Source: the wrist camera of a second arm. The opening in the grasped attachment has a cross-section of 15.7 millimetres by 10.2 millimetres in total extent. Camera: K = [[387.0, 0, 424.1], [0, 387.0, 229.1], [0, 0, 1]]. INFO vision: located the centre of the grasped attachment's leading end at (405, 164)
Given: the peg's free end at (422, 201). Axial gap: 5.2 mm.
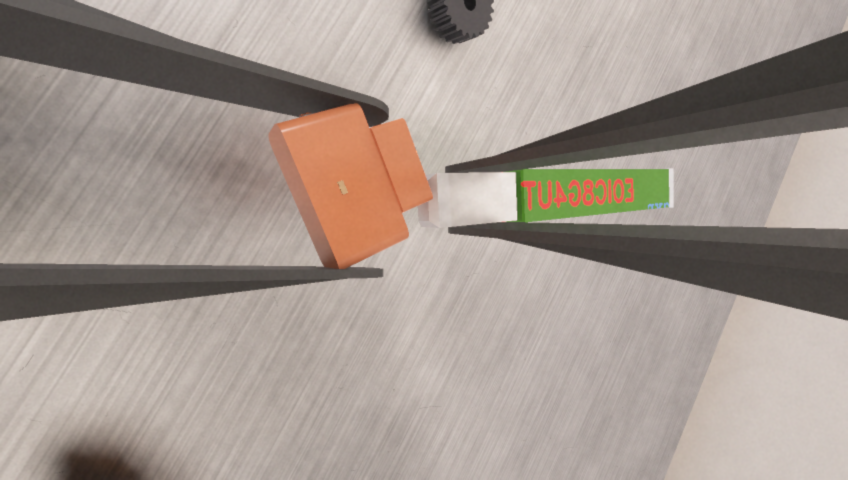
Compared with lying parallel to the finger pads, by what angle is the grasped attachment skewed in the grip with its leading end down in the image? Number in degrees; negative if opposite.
-26
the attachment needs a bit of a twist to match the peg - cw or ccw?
cw
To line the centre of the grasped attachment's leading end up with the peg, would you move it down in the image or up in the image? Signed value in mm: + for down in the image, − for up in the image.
10.5
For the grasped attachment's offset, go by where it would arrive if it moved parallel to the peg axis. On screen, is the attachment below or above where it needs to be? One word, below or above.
above
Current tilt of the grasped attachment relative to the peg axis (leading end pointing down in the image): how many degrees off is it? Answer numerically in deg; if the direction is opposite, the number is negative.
-18
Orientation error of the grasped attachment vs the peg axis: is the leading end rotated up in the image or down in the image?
up
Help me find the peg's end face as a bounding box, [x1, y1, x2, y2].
[416, 180, 429, 221]
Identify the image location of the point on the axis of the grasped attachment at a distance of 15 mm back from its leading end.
(357, 182)
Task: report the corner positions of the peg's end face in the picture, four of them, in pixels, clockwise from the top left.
(416, 182), (427, 180), (429, 221), (418, 220)
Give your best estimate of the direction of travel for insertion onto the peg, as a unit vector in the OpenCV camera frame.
[0.84, -0.08, 0.53]
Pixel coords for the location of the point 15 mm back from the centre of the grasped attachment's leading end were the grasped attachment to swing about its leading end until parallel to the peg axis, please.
(354, 163)
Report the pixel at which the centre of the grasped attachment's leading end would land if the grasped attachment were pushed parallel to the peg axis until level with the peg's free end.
(420, 164)
